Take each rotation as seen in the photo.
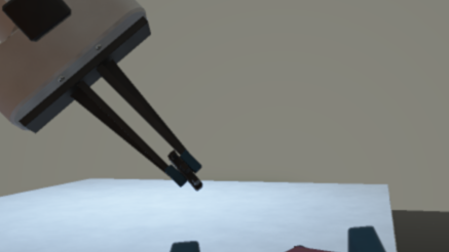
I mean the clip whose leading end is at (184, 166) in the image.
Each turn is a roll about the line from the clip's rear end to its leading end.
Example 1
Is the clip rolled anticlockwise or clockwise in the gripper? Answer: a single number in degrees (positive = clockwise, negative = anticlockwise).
+4
